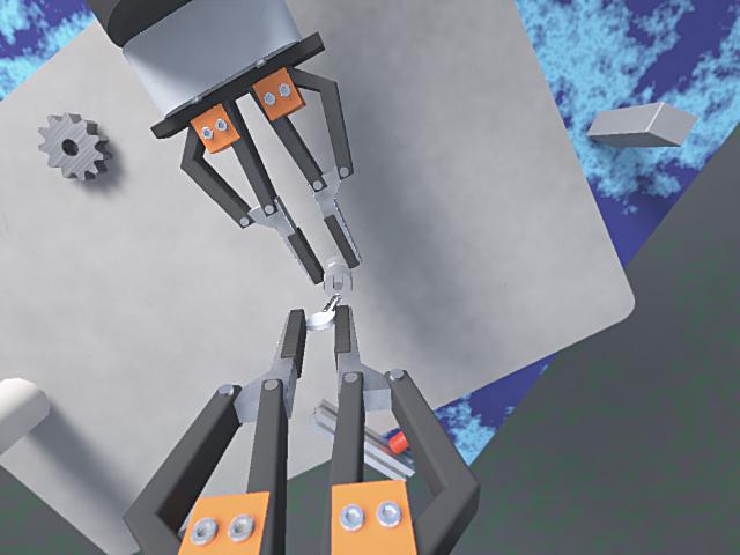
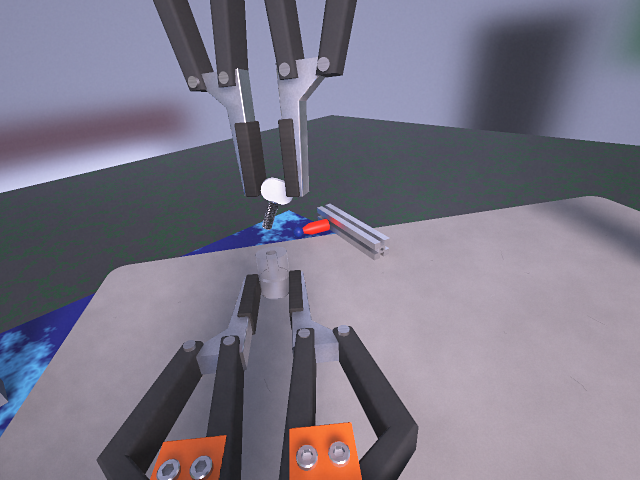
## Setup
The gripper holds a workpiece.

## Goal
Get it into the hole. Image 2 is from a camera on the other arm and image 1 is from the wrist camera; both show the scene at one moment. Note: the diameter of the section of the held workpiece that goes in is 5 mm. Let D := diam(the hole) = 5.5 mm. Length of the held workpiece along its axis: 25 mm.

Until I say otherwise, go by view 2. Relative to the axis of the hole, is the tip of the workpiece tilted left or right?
Left
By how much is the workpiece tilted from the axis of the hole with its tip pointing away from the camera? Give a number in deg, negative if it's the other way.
10
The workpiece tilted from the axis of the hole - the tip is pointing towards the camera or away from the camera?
Away
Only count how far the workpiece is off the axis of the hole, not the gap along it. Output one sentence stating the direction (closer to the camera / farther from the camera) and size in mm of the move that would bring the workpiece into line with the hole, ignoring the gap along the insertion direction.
Move it 1 mm farther from the camera.
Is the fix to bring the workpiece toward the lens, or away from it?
Away from the lens, 1 mm.
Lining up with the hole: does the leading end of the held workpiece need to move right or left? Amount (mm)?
Right, 1 mm
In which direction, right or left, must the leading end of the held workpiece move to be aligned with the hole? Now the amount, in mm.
Right, 1 mm
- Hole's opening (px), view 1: (338, 286)
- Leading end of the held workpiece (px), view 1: (337, 298)
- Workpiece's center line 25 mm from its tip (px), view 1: (316, 327)
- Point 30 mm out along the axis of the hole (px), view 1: (338, 317)
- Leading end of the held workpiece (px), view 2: (266, 227)
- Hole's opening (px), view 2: (271, 252)
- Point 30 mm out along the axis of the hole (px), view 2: (263, 195)
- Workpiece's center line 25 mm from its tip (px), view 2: (280, 180)
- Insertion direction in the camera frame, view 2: [0.08, 0.93, 0.36]
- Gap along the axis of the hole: 14 mm
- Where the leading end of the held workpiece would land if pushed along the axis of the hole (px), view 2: (270, 253)
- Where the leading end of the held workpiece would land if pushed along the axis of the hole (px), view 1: (337, 284)
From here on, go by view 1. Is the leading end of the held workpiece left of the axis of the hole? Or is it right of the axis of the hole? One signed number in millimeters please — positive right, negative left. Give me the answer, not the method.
0
